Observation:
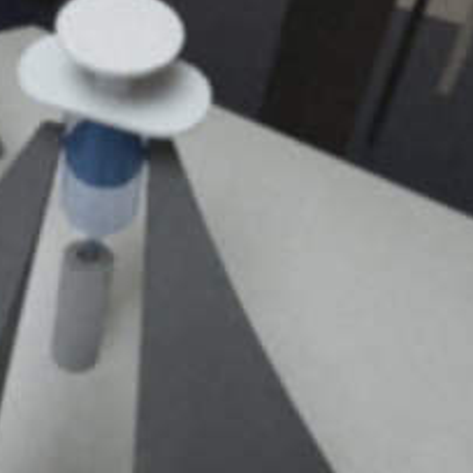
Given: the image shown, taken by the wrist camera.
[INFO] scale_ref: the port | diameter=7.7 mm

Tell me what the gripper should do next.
Swing the held syringe's upper end 21 deg further from the camera, pivoting on its tip. Shift the held syringe 1.2 mm to the left and 1.1 mm nearer to the camera. Then push it straight in.
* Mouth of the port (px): (88, 255)
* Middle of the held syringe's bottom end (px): (93, 245)
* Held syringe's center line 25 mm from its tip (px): (99, 199)
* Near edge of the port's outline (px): (87, 263)
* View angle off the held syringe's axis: 31 deg
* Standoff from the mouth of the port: 3.1 mm
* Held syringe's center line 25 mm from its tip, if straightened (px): (103, 177)
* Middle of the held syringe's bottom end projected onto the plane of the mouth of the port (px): (92, 253)
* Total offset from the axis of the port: 1.6 mm
